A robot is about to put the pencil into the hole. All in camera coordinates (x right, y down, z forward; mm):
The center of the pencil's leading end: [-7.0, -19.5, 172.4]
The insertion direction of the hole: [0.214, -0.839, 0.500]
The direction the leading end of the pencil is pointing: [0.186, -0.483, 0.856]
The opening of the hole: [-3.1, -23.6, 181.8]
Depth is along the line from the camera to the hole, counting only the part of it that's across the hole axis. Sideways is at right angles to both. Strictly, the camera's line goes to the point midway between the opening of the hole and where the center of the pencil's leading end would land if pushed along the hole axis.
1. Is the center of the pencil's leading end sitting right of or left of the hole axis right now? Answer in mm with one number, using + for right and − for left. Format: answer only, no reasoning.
-3

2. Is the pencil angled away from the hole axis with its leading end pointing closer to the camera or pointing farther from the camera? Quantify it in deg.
farther, 29°

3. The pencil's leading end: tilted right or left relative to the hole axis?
right

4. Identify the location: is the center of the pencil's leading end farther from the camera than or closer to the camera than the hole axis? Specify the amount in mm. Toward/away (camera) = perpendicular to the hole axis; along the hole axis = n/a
closer, 5 mm
